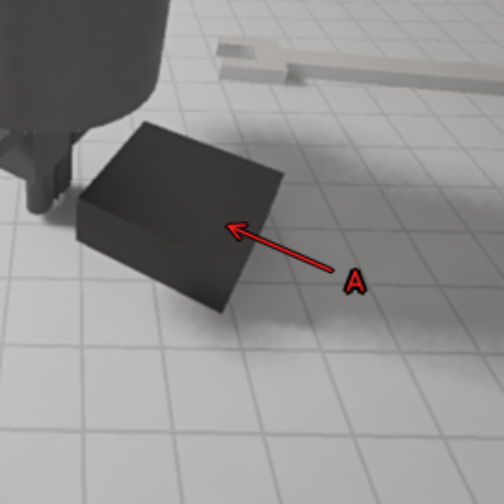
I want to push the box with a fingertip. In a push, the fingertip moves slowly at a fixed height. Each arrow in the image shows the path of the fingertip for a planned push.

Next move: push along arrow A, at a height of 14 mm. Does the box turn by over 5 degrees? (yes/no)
no
